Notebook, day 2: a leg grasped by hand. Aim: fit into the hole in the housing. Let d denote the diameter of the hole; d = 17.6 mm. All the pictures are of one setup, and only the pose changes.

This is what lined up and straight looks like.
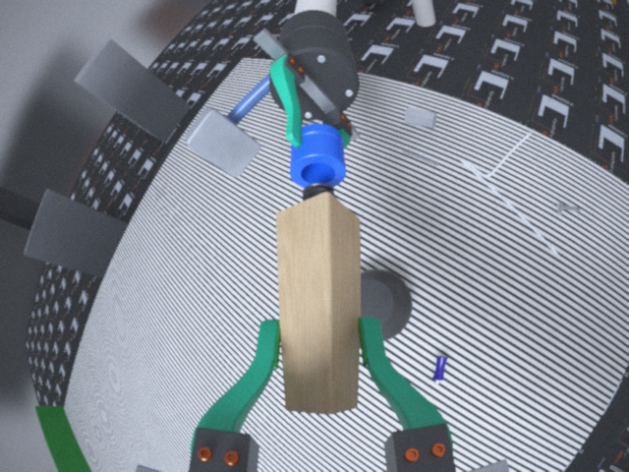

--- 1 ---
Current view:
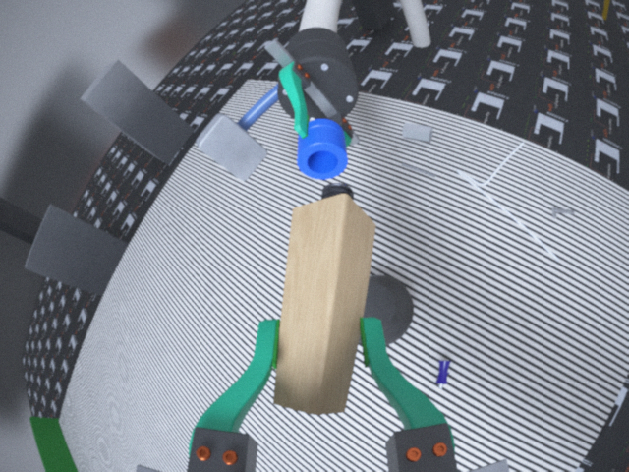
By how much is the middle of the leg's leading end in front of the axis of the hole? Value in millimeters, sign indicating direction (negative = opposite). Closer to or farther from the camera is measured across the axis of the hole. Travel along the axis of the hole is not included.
6

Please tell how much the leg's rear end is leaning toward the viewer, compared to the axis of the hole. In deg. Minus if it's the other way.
-5
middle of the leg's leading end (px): (338, 192)
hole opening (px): (322, 162)
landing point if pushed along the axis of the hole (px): (334, 154)
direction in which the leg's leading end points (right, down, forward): [0.14, -0.89, 0.44]

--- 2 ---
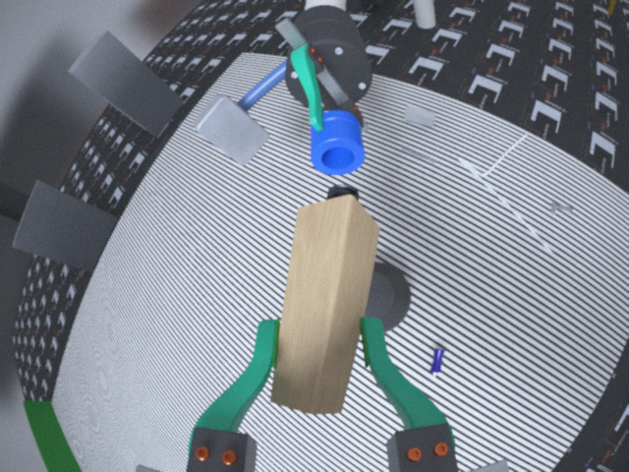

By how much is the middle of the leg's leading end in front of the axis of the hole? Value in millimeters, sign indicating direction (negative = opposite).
-2

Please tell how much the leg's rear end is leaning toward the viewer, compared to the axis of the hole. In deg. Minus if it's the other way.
2
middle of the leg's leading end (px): (343, 193)
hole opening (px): (338, 158)
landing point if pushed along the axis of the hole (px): (340, 160)
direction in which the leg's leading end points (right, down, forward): [0.18, -0.87, 0.45]

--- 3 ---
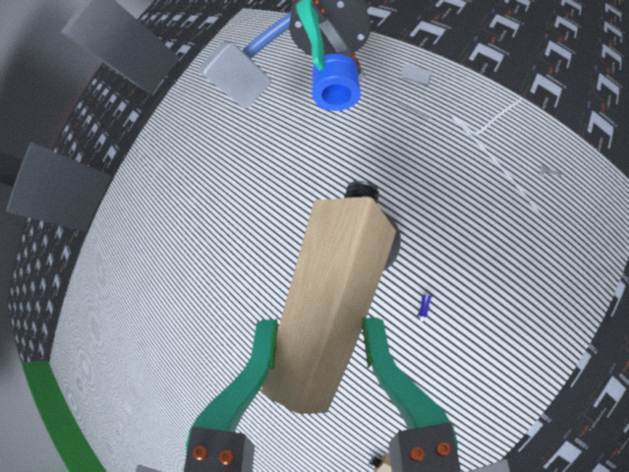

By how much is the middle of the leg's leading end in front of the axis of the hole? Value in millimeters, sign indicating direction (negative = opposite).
0

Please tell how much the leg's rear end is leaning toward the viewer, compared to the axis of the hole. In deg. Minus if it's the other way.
4
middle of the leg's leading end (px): (363, 189)
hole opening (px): (336, 95)
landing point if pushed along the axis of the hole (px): (354, 93)
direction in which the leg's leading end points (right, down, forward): [0.31, -0.89, 0.34]

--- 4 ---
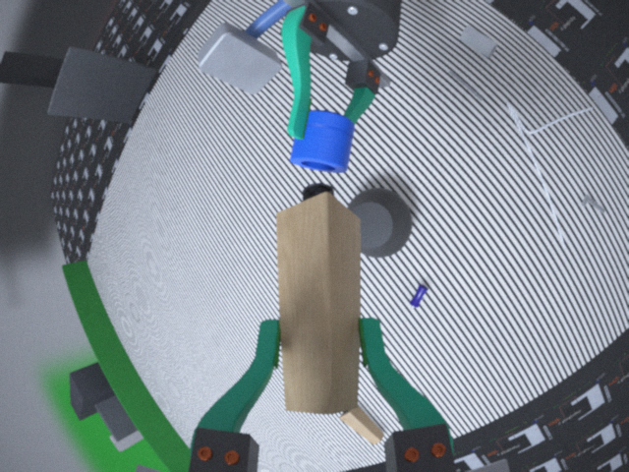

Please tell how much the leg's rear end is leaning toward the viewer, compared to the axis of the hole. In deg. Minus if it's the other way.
31
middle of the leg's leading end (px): (318, 191)
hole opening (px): (318, 166)
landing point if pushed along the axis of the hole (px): (323, 166)
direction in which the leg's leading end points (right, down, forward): [-0.01, -0.89, 0.46]

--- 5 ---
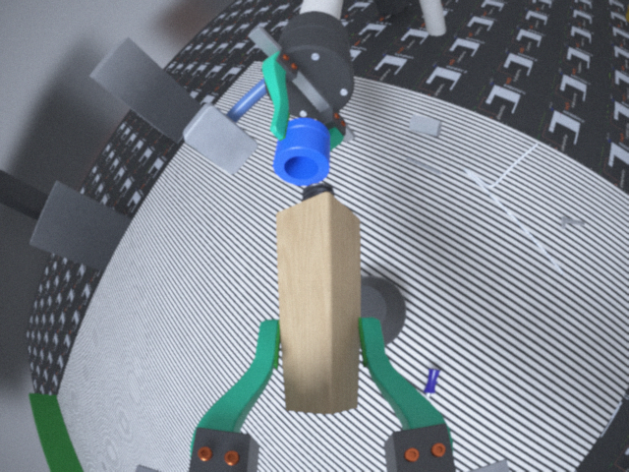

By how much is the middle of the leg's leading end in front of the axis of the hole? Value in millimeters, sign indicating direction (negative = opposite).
-3

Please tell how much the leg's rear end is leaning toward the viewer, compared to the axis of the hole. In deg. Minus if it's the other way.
-2
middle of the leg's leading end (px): (318, 191)
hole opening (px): (301, 168)
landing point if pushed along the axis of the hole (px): (319, 173)
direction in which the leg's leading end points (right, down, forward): [-0.01, -0.89, 0.46]

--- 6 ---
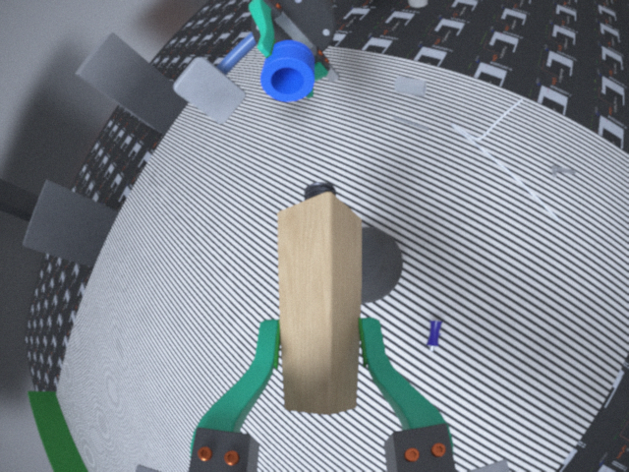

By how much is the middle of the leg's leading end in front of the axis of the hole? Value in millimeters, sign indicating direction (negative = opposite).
-28

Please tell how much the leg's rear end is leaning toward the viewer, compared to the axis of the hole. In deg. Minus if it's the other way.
0
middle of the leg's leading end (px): (320, 191)
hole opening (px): (287, 81)
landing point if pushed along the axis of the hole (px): (318, 121)
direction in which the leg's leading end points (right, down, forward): [0.00, -0.89, 0.45]
